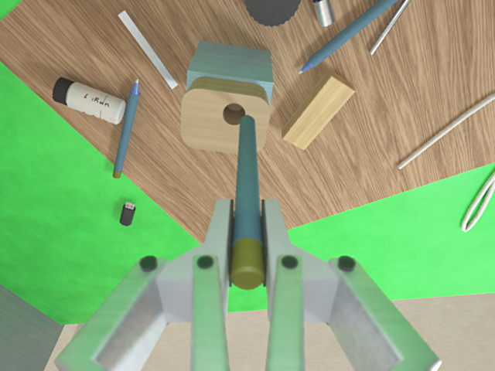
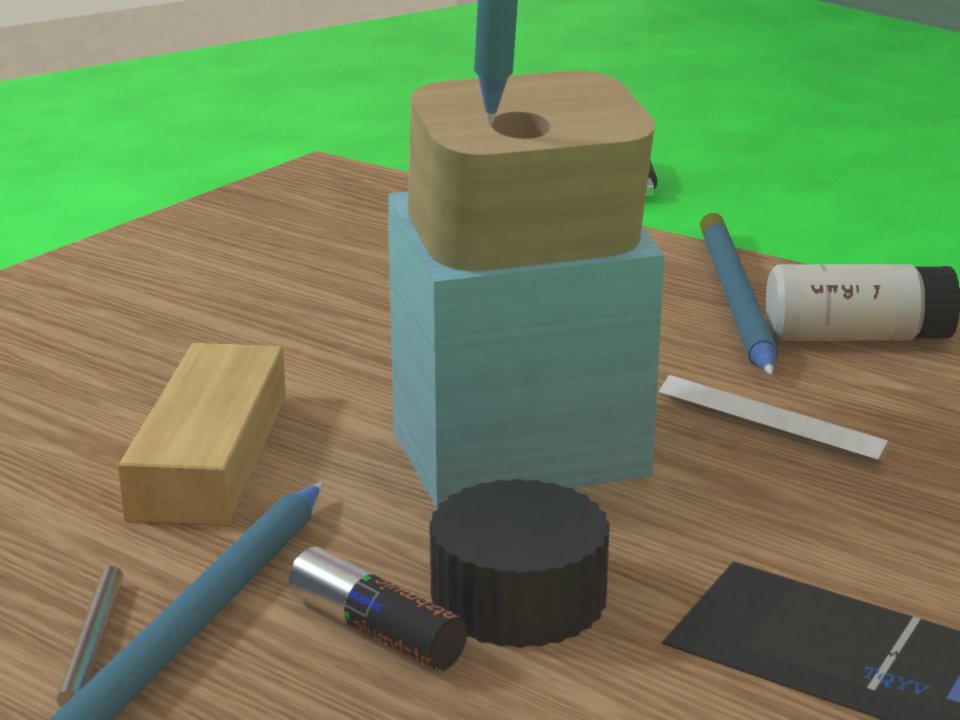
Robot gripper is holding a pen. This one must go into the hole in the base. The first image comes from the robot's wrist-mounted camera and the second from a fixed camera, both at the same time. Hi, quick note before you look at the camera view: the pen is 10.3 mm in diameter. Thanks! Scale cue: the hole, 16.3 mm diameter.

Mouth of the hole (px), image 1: (234, 114)
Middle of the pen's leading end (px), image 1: (247, 114)
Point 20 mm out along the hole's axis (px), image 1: (232, 124)
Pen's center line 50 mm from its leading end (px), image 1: (247, 144)
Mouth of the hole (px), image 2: (520, 125)
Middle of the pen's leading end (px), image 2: (490, 124)
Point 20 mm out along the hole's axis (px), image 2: (525, 56)
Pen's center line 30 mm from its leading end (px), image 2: (496, 18)
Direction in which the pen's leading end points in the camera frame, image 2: [-0.05, 0.82, 0.57]
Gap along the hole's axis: 1.9 mm
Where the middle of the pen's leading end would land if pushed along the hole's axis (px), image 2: (489, 130)
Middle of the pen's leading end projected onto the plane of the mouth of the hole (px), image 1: (247, 113)

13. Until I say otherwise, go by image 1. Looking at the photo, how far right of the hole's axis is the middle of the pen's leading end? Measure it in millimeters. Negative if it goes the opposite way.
9.5

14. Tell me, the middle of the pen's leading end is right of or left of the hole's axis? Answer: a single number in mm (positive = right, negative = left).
9.5

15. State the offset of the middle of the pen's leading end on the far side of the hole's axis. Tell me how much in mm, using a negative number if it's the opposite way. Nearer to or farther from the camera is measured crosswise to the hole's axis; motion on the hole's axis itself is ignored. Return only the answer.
-1.1

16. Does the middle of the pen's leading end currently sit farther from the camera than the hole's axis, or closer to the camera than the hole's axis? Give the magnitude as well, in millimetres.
Closer, 1.1 mm
